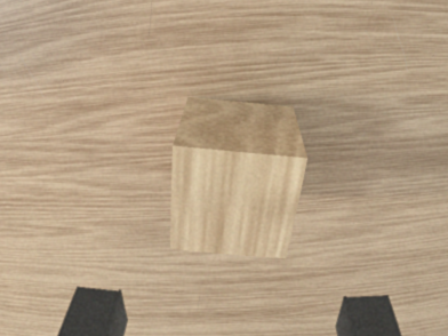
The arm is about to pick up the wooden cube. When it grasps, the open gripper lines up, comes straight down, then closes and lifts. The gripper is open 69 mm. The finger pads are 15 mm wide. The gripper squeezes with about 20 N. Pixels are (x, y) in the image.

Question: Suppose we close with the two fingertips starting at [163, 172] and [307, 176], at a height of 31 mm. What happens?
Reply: It's held firmly, and lifts cleanly.
